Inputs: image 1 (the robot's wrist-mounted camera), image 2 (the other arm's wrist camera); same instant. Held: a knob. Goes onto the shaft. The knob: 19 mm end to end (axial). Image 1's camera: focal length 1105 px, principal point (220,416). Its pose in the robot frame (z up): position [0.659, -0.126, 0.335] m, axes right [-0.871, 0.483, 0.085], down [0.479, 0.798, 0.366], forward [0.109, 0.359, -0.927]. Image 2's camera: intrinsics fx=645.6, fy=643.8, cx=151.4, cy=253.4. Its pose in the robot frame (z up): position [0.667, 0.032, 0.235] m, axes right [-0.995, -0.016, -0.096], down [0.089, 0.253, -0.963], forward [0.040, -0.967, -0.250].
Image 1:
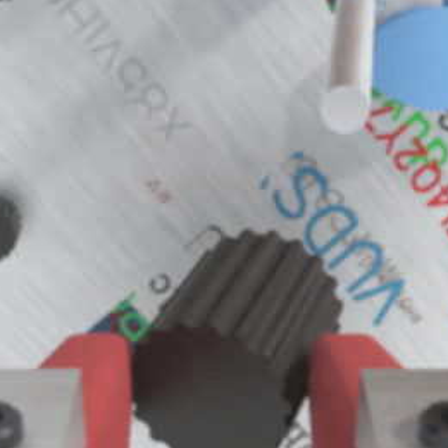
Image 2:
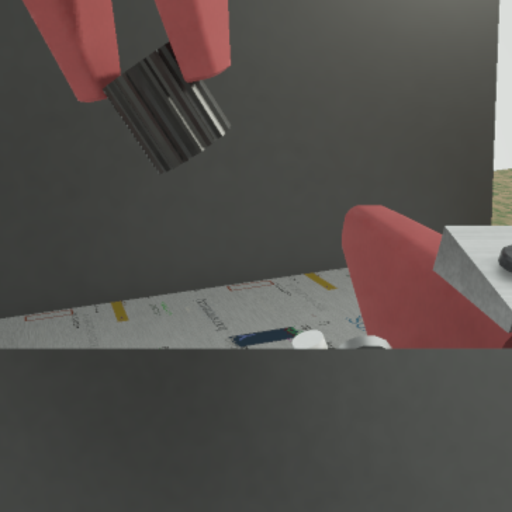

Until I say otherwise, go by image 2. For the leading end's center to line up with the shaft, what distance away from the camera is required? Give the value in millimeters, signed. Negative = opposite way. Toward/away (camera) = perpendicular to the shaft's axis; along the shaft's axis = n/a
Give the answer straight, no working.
0

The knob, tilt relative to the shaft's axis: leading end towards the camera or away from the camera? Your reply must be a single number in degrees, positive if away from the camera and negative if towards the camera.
-5

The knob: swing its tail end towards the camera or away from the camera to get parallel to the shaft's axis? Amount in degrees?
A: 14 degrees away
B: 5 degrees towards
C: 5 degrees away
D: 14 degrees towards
B

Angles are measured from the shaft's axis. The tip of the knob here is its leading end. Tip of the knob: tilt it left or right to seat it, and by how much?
Left by 11°
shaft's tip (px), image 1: (345,109)
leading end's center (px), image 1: (267,300)
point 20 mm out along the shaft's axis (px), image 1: (339,166)
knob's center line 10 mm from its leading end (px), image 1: (236,349)
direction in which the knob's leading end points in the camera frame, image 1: [0.33, -0.56, 0.76]
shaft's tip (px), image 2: (307,339)
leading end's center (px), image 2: (194,149)
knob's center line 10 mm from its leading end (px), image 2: (165,105)
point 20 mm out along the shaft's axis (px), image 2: (277,259)
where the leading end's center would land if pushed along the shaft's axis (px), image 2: (275,351)
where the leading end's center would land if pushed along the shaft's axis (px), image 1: (298,134)

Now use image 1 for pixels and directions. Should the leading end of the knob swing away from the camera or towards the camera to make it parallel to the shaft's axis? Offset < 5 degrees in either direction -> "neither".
neither

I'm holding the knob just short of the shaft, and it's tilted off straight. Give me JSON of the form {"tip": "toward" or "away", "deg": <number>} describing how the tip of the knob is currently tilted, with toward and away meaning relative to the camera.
{"tip": "toward", "deg": 2}
